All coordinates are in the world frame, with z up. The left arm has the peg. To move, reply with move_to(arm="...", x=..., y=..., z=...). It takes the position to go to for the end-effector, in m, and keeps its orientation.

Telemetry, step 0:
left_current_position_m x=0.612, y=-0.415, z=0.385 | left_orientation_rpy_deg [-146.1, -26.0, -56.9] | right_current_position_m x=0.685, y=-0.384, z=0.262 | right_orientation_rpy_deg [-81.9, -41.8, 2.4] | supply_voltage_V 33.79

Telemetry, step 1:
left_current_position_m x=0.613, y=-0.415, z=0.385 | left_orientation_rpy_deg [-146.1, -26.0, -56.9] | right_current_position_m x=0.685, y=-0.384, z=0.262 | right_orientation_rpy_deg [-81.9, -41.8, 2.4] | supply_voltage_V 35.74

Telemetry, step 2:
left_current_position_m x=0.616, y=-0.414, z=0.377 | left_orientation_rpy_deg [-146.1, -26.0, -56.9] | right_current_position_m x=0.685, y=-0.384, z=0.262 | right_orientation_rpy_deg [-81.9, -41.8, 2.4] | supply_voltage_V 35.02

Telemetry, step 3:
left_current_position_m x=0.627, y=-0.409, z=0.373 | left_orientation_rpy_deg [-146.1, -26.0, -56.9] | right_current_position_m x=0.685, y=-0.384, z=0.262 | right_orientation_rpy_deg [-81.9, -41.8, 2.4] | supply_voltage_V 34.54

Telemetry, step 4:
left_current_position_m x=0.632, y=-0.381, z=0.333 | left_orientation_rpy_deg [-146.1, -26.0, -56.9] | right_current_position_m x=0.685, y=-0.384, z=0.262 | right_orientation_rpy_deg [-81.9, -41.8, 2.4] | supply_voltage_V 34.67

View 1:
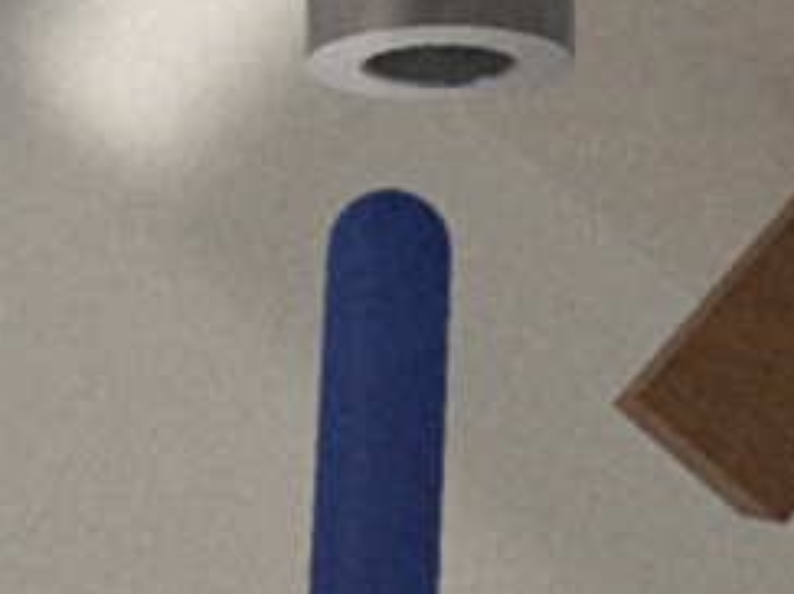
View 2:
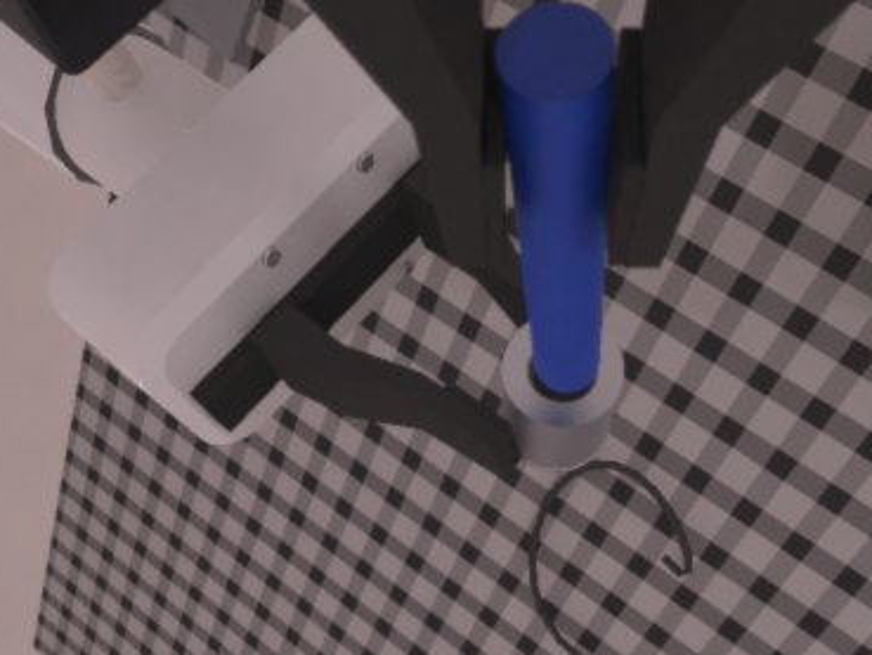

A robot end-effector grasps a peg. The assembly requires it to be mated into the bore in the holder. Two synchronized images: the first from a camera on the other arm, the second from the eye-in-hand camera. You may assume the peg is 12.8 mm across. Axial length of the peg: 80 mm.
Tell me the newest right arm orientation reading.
[-81.9, -41.8, 2.4]

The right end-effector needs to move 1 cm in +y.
move_to(arm="right", x=0.685, y=-0.374, z=0.262)

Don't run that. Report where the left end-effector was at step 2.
x=0.616, y=-0.414, z=0.377
